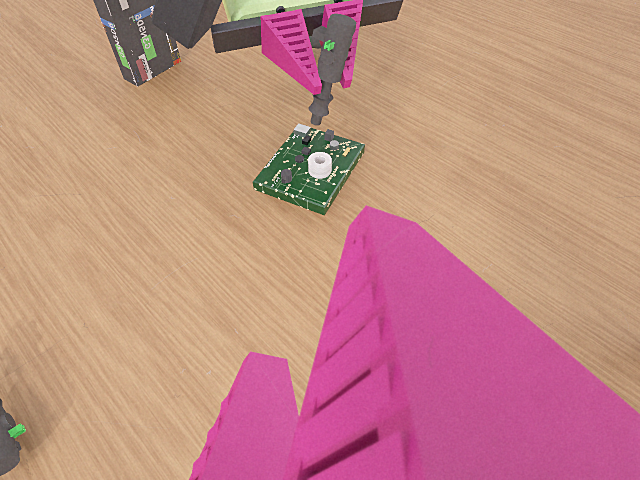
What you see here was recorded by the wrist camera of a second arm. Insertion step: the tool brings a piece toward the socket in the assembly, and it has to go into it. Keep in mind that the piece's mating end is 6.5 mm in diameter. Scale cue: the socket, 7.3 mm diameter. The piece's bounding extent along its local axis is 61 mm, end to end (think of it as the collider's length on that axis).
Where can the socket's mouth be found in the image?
x=319, y=159
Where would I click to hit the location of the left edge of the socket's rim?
x=314, y=159
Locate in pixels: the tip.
x=315, y=122
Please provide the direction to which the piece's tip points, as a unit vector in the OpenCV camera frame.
[-0.22, 0.68, 0.70]
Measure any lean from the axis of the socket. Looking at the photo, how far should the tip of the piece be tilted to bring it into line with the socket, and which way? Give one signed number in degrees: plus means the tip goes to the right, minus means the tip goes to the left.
14°
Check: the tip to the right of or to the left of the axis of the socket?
Left
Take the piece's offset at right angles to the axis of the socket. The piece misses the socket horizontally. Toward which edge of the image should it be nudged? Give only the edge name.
right
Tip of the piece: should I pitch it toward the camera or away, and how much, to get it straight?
Away, 6°
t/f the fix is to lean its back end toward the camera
true
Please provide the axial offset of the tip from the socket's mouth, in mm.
30
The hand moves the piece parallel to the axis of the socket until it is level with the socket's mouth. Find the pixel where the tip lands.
x=315, y=159
